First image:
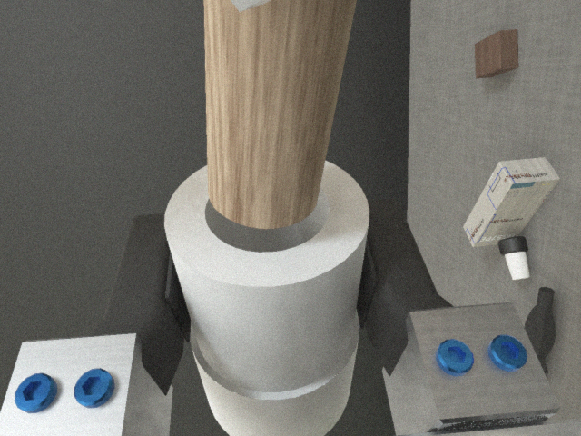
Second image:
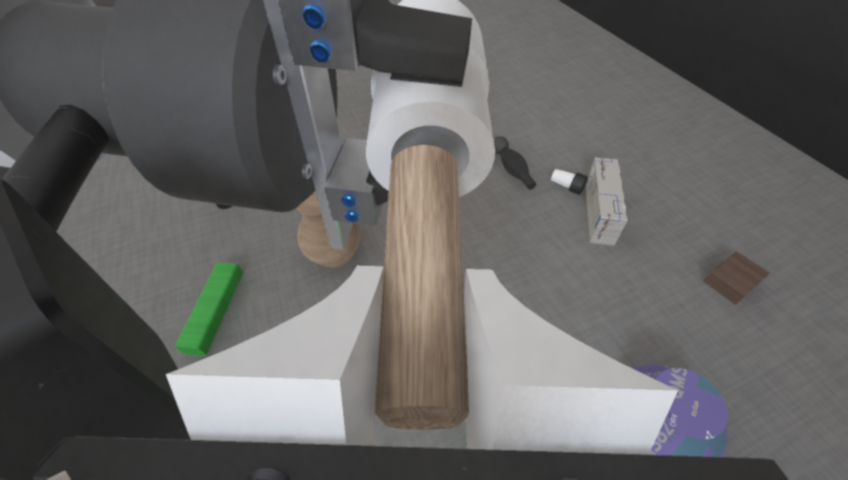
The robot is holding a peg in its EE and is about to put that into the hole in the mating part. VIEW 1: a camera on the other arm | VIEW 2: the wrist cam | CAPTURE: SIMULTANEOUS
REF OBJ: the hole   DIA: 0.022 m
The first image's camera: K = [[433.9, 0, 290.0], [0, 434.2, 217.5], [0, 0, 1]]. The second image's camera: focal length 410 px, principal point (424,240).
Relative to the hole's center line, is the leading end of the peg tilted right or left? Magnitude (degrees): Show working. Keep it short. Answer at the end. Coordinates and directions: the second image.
Leading end at (423,163)
50 mm back along its center line: (422,343)
If it were straight, that would be at (422,332)
The difference has a component of 0.3 px right
At about 4.9 px/mm, that's 0.3 / 4.9 = 0.1 mm
Its tail end leans asin(0.1 / 50) = 0° that way
So: 0 deg
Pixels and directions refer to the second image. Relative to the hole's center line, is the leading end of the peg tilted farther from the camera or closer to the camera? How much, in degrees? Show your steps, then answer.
Leading end at (423,163)
50 mm back along its center line: (422,343)
If it were straight, that would be at (422,332)
The difference has a component of 13.2 px farther from the camera
At about 2.12 px/mm, that's 13.2 / 2.12 = 6.2 mm
Its tail end leans asin(6.2 / 50) = 7° that way, so its leading end points closer to the camera
So: 7 deg closer
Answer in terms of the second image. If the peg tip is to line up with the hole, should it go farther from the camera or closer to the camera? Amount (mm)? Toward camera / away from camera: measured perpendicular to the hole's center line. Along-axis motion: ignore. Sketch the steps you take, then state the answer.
The second image: leading end at (423,163), hole at (430,158)
The first image: leading end at (262,200), hole at (267,206)
Let g be the gap along the axis, d the offset away from the second image's camera, and s the offset to the right in the second image
s ≈ -1.7 mm
In the second image it looks 1.4 mm out along the axis: 0.65 g + 0.76 d + 0.01 s = 1.4
In the first image it looks -0.7 mm across the axis (right is positive): 1.0 d - 0.02 s = -0.7
Solving: g = 3.0 mm, d = -0.7 mm
So: 0.7 mm farther
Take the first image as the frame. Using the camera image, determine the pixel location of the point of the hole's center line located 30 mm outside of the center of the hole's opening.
(255,33)
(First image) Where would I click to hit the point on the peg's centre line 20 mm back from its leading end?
(272,89)
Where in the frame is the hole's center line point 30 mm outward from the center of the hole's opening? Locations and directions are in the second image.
(430,243)
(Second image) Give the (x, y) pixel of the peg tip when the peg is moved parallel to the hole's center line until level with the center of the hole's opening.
(424,156)
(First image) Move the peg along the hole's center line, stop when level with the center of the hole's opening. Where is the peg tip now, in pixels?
(263,213)
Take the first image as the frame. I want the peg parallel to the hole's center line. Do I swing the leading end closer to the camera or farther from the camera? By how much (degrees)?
0 deg
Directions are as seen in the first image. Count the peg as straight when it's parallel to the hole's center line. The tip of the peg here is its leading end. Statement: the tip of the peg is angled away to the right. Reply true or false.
false
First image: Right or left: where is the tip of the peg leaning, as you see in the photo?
left
